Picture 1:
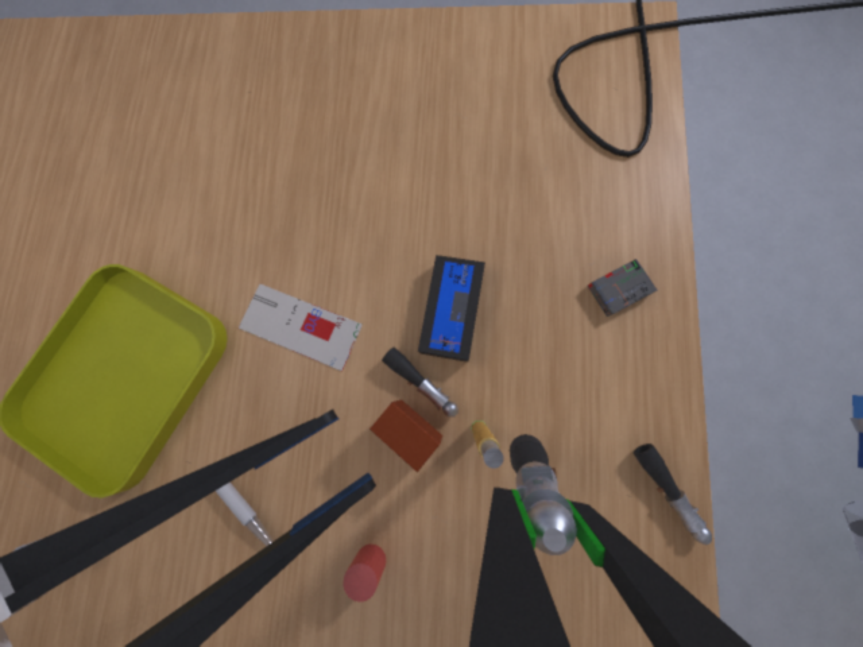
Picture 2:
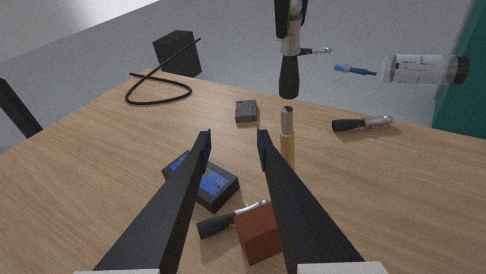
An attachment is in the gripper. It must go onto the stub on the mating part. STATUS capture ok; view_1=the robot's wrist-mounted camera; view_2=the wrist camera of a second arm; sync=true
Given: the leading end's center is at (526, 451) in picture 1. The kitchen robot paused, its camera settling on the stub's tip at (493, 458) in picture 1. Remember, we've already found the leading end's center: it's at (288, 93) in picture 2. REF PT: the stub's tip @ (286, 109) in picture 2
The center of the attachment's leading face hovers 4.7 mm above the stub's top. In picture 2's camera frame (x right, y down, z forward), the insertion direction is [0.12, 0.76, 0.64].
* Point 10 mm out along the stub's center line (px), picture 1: (496, 463)
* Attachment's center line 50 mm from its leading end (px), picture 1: (541, 497)
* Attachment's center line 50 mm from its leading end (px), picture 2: (290, 33)
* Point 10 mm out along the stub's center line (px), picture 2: (286, 98)
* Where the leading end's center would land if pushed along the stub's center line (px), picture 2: (288, 98)
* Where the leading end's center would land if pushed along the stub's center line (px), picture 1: (524, 449)

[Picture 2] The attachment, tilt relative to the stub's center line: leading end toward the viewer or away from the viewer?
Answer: Away

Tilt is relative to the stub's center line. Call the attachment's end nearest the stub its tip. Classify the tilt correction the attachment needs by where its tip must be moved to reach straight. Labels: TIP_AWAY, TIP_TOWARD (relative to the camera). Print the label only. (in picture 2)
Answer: TIP_TOWARD

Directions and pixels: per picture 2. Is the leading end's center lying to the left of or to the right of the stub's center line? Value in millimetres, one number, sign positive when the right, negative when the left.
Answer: 2

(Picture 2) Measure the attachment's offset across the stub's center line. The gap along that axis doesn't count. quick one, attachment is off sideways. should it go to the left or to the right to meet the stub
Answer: to the left

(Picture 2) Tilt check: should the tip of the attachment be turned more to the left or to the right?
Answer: right

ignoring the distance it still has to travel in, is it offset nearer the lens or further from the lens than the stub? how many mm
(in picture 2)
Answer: further from the lens, 15 mm

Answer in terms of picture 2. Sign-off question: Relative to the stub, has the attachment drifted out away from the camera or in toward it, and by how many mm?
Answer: Out away from the camera, 15 mm

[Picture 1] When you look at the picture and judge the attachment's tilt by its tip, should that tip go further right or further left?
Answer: The tip should go further left.

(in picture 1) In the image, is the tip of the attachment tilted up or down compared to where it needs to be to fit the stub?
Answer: up

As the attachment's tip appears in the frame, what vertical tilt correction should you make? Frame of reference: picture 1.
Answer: Tip tilted down
